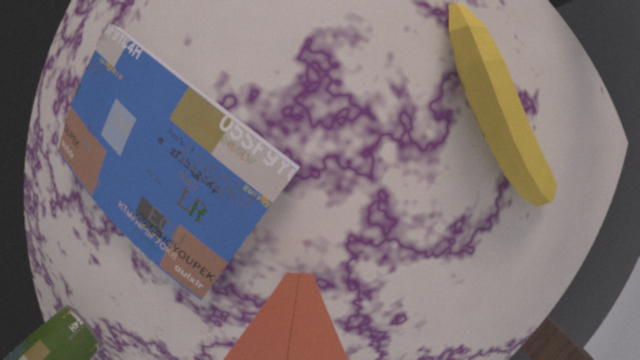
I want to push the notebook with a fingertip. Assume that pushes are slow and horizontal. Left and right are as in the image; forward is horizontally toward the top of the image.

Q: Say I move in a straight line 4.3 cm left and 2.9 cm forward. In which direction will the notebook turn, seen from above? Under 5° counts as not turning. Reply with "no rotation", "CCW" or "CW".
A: no rotation
